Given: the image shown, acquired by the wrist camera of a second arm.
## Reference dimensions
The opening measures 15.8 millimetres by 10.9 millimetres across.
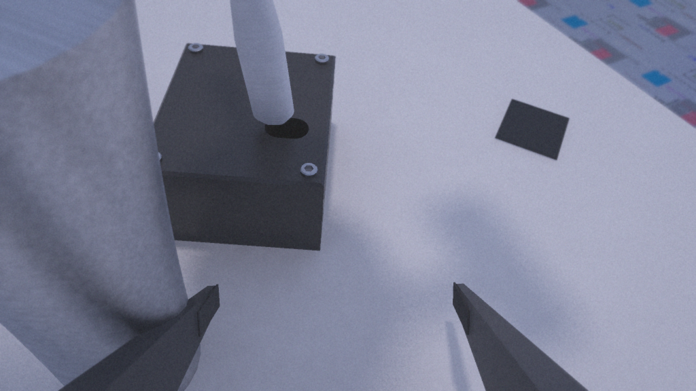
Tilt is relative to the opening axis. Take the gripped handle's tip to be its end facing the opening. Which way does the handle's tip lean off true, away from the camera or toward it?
Away
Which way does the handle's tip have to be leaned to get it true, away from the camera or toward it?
Toward
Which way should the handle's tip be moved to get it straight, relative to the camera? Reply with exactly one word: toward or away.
toward
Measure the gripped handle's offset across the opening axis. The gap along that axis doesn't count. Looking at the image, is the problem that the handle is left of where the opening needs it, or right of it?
It's left of it.
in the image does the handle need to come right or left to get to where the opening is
right
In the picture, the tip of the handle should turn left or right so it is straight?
left
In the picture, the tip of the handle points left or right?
right
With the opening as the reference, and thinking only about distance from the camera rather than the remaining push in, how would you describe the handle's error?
Further from the camera than the target
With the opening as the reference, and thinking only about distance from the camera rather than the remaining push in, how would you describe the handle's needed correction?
Closer to the camera
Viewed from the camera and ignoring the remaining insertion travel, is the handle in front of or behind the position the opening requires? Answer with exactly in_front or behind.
behind
